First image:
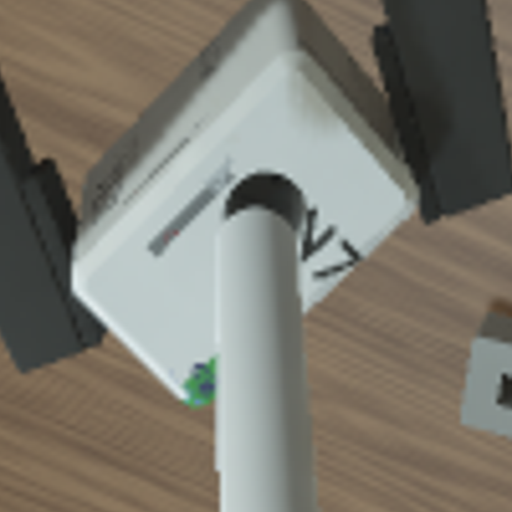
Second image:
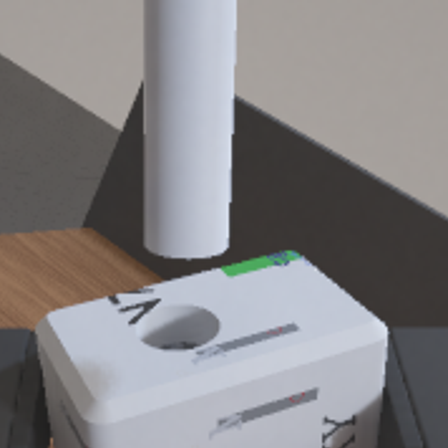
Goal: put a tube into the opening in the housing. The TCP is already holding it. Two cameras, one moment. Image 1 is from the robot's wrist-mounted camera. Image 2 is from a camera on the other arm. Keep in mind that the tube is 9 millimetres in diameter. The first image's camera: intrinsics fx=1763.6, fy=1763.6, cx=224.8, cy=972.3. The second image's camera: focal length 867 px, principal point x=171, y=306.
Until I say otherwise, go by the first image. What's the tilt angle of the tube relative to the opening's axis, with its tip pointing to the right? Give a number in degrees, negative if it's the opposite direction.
+2
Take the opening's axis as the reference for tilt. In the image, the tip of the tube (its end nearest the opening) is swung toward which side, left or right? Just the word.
right
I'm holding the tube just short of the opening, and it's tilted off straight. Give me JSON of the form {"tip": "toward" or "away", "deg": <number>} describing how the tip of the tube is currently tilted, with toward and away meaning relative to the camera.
{"tip": "toward", "deg": 9}
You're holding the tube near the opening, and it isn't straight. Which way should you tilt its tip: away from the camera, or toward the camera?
away
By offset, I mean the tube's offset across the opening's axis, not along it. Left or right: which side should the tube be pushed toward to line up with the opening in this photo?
right
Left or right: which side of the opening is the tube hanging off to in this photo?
left
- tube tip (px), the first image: x=255, y=248
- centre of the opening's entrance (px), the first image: x=265, y=217
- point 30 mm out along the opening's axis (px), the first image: x=277, y=310
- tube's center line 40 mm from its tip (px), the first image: x=266, y=451
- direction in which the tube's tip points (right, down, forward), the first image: [-0.01, -0.75, 0.66]
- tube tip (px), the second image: x=186, y=244
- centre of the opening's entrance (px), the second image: x=177, y=326
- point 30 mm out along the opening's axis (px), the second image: x=162, y=64
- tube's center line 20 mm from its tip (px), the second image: x=189, y=51
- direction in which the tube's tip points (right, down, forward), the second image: [-0.01, 0.92, 0.40]
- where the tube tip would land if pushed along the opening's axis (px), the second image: x=190, y=328
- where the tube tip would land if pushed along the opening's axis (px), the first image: x=252, y=217
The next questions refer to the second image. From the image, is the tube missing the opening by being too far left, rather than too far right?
No
